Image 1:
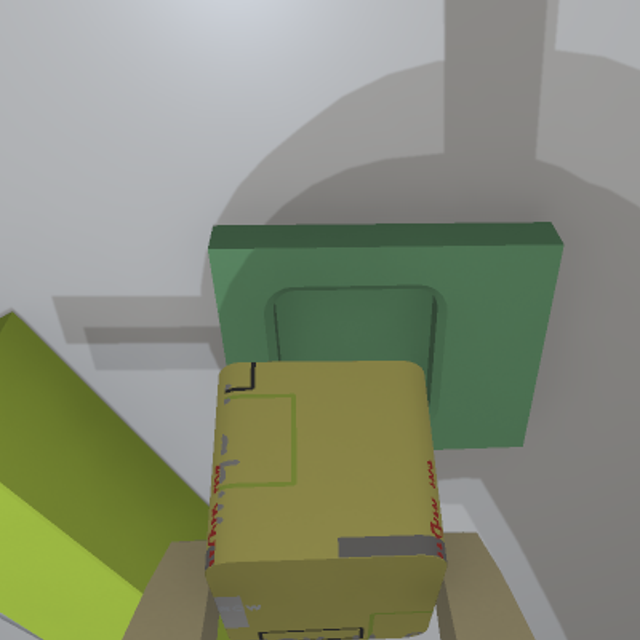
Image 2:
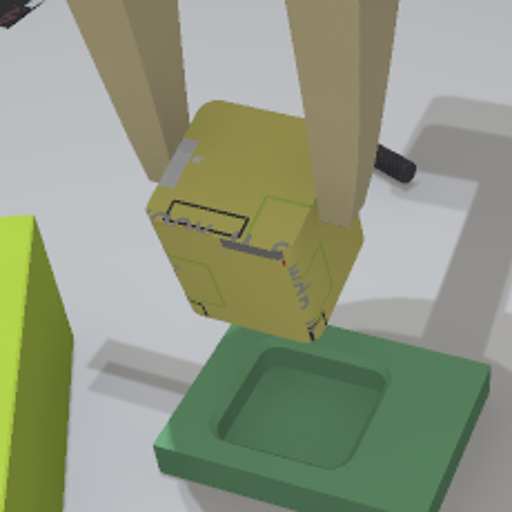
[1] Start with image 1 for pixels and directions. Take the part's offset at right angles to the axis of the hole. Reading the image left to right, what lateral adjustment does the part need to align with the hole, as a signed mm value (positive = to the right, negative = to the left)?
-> +7.8 mm

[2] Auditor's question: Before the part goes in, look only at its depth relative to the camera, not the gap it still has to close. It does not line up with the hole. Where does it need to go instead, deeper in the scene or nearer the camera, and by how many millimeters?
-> Deeper in the scene, 10.6 mm

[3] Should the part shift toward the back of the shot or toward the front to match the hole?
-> Toward the back

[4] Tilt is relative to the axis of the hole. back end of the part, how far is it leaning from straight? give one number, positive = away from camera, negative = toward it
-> +14.8°

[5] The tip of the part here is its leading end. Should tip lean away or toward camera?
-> away
